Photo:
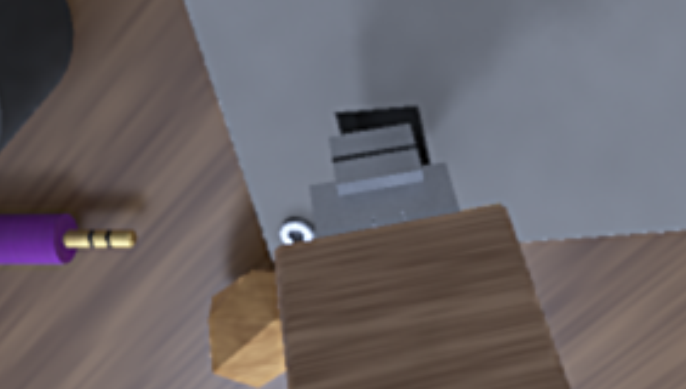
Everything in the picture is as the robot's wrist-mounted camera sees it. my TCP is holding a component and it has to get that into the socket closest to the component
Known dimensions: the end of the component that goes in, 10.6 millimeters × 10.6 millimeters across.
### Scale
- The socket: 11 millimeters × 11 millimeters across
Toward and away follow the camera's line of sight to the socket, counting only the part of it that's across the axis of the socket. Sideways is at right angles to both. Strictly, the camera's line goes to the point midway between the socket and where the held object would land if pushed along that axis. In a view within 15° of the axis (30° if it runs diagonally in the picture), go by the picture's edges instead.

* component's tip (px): (373,160)
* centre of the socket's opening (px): (385,144)
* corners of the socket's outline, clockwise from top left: (337,114), (416,107), (430,173), (355,179)
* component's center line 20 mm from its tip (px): (396,259)
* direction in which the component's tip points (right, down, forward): [-0.29, -0.63, 0.72]
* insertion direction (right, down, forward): [0.00, -0.57, 0.82]
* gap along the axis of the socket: 6.4 mm
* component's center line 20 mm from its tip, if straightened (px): (344,251)
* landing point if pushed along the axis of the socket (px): (381,135)
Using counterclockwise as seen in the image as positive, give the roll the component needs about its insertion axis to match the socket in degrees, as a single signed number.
5
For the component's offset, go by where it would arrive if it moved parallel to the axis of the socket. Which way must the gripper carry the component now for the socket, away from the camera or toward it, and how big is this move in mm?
Away from the camera, 1.4 mm.
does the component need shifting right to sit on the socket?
yes
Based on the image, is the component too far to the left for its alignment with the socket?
Yes
